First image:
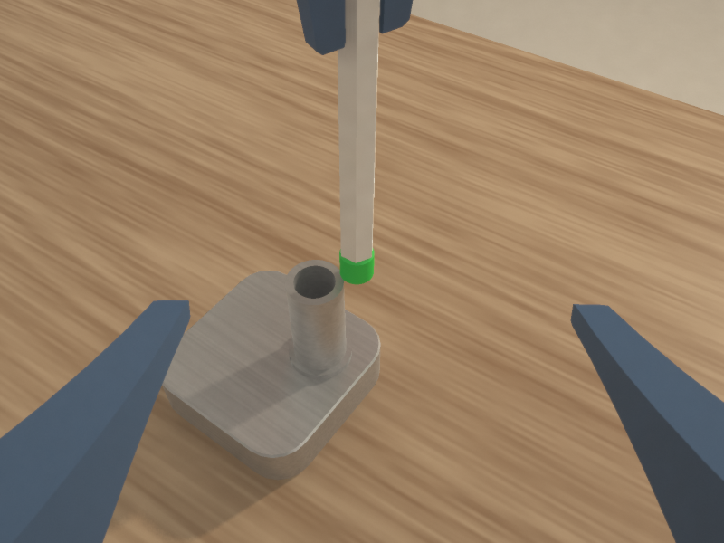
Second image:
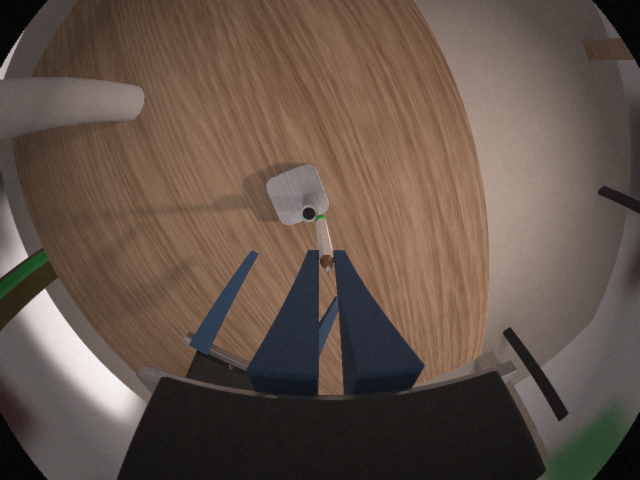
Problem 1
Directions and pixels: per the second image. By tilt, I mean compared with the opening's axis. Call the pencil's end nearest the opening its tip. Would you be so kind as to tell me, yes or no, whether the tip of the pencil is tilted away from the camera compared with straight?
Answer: Yes
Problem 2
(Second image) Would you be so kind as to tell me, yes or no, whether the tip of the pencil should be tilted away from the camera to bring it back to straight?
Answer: No
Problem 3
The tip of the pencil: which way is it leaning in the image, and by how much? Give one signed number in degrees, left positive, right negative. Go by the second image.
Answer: 2°
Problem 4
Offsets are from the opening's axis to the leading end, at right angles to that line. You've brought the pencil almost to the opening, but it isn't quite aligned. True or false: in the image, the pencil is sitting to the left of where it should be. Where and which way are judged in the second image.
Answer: False
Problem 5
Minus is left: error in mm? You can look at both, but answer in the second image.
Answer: 12.1 mm
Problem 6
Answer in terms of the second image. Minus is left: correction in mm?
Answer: -12.1 mm
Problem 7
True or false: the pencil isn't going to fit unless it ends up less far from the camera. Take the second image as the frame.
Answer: True
